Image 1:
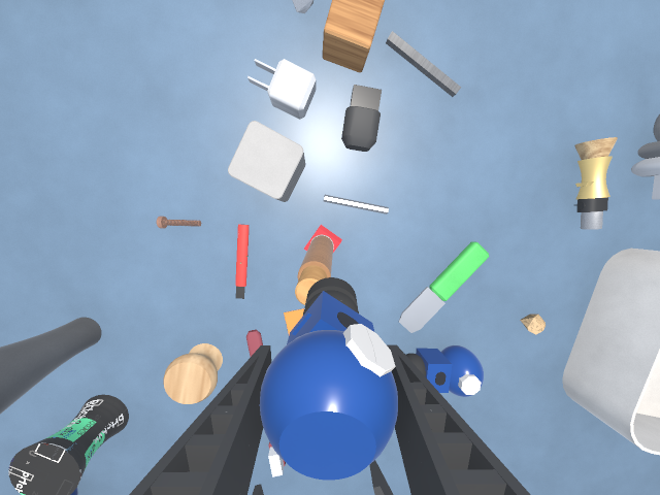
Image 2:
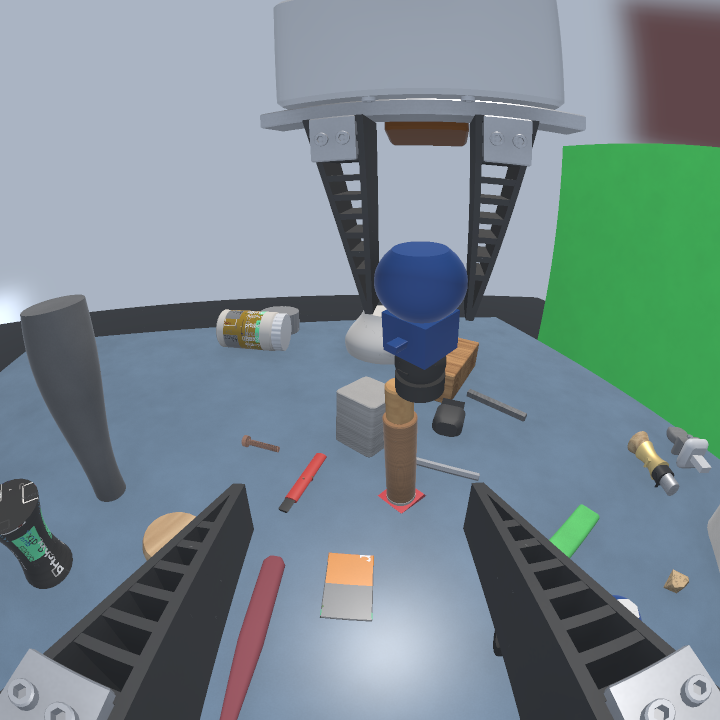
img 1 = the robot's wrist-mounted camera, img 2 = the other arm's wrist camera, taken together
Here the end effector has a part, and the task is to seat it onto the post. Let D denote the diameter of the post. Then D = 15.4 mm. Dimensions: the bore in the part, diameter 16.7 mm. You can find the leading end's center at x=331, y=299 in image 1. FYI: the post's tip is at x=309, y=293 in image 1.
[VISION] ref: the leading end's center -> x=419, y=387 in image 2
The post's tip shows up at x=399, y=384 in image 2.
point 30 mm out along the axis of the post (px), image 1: x=301, y=327
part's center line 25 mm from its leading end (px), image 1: x=330, y=330
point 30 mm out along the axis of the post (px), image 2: x=397, y=331
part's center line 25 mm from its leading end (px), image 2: x=420, y=344
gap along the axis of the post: 1 mm
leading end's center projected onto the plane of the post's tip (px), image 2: x=419, y=388
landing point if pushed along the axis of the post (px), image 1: x=331, y=299

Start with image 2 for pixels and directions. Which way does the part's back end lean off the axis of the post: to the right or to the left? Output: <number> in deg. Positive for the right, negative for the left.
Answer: 1

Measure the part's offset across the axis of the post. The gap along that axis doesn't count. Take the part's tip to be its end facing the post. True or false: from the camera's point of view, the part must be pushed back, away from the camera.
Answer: True

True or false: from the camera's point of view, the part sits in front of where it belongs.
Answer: True
